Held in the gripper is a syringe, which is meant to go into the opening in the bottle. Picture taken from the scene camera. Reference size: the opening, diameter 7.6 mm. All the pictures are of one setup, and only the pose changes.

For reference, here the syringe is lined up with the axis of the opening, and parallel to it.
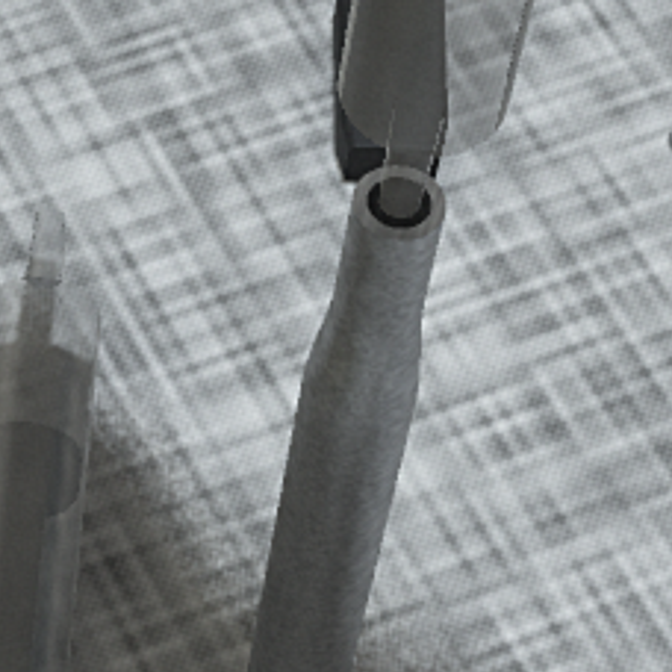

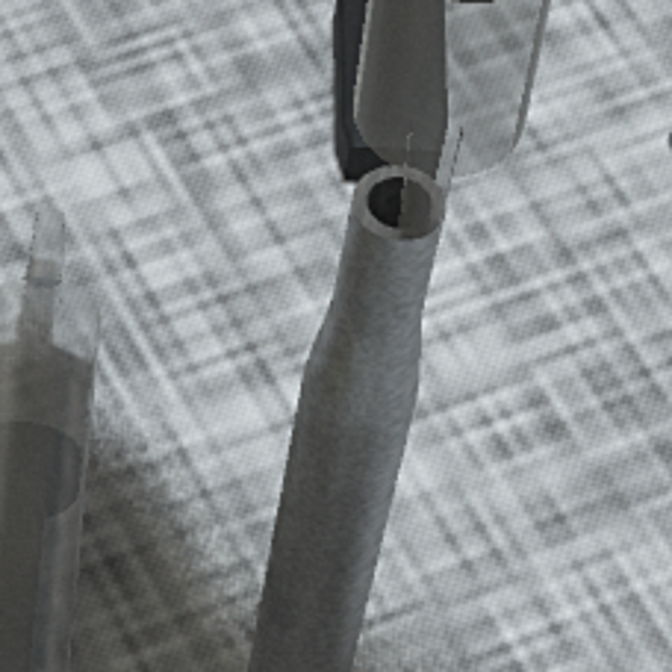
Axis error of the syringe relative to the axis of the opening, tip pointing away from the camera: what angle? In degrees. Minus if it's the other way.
0
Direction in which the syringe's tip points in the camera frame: [0.02, 0.47, 0.88]
